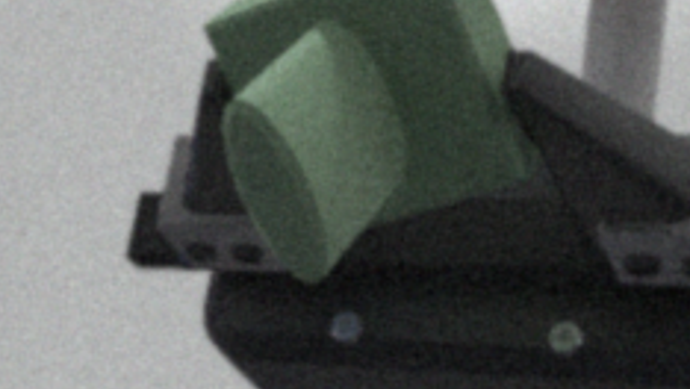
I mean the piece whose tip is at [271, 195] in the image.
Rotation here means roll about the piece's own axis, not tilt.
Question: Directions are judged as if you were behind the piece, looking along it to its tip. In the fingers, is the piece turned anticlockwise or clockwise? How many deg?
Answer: clockwise, 17.3°

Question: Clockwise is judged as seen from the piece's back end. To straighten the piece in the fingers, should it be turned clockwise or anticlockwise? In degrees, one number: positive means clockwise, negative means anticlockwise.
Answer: -17.3

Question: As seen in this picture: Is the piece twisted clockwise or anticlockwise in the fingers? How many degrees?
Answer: anticlockwise, 17.3°

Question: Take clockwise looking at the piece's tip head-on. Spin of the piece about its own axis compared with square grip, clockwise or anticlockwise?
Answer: anticlockwise
